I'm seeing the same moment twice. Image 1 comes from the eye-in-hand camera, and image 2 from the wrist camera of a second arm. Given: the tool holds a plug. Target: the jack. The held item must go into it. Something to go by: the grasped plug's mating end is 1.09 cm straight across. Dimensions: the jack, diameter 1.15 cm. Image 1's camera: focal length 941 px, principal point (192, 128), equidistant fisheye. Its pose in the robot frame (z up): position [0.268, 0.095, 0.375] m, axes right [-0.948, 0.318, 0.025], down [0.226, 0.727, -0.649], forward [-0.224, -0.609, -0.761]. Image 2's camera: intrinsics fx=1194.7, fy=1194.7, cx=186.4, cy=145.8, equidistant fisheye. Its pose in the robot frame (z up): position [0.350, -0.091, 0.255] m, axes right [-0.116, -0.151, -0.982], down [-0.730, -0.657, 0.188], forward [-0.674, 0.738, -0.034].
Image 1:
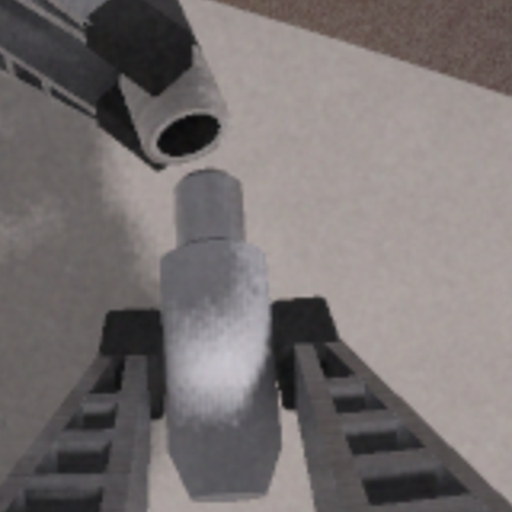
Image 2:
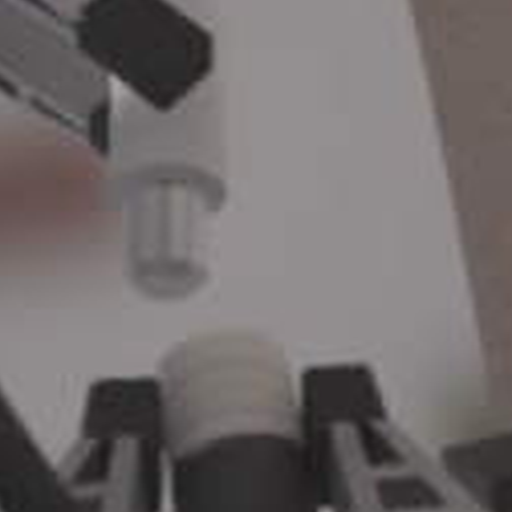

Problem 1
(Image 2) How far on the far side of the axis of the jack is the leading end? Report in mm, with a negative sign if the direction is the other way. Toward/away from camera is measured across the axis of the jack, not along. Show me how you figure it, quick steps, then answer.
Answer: Image 2: leading end at (165, 288), jack at (223, 370)
Image 1: leading end at (207, 179), jack at (188, 135)
Let g be the gap along the axis, d the offset away from image 2's camera, and s the offset to the right in image 2
s ≈ -5.7 mm
In image 2 it looks 11.7 mm out along the axis: 0.8 g - 0.6 d - 0.01 s = 11.7
In image 1 it looks 0.0 mm across the axis (right is positive): 0.97 d - 0.24 s = 0.0
Solving: g = 13.5 mm, d = -1.4 mm
Answer: -1.4
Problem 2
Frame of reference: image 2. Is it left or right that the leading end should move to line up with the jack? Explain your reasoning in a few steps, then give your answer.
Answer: Leading end at (165, 288), jack at (223, 370)
Gap along the axis ≈ 13.4 mm
Pushed straight in, it lands at (175, 370)
Its miss has a component of 46.8 px left
Scale that way ≈ 8.17 px/mm
Offset = 46.8 / 8.17 = 5.7 mm
Answer: Right
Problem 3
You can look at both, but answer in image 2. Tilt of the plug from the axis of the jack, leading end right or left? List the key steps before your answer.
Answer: Leading end at (165, 288)
20 mm back along its center line: (167, 156)
If it were straight, that would be at (151, 182)
The difference has a component of 19.6 px right
At about 7.17 px/mm, that's 19.6 / 7.17 = 2.7 mm
Its back end leans asin(2.7 / 20) = 8° that way, so its leading end points left
Answer: Left
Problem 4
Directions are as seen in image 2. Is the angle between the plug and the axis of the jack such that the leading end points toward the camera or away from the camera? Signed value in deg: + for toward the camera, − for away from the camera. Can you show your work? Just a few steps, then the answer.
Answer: Leading end at (165, 288)
20 mm back along its center line: (167, 156)
If it were straight, that would be at (151, 182)
The difference has a component of 27.0 px toward the camera
At about 5.22 px/mm, that's 27.0 / 5.22 = 5.2 mm
Its back end leans asin(5.2 / 20) = 15° that way, so its leading end points away from the camera
Answer: -15
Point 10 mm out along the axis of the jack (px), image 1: (207, 180)
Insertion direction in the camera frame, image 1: [-0.32, -0.75, 0.57]
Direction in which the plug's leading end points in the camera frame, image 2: [-0.01, 0.84, -0.53]
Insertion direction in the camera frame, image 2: [0.11, 0.67, -0.74]
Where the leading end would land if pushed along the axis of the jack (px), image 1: (181, 116)
